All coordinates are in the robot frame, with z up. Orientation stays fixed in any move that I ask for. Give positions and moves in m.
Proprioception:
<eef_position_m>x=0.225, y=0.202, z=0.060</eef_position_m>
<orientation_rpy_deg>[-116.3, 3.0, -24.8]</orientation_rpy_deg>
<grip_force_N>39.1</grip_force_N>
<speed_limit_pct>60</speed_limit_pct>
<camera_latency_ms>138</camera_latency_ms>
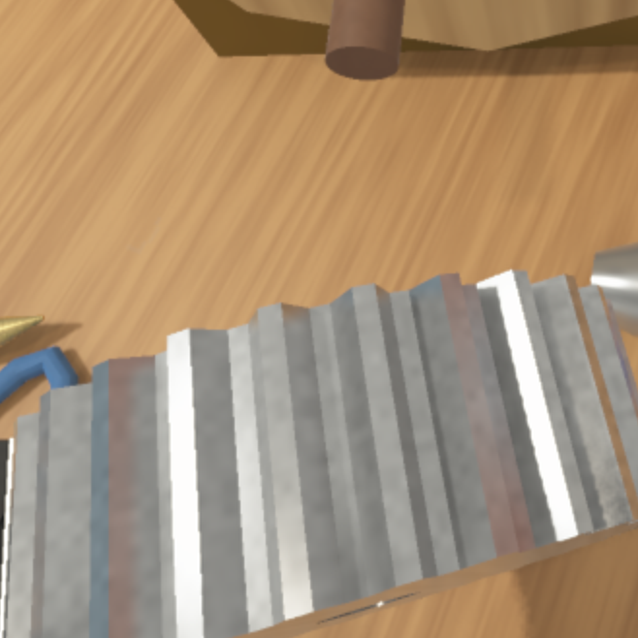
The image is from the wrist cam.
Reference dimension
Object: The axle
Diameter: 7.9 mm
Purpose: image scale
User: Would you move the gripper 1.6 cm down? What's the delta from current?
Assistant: x=0.000, y=0.000, z=-0.016
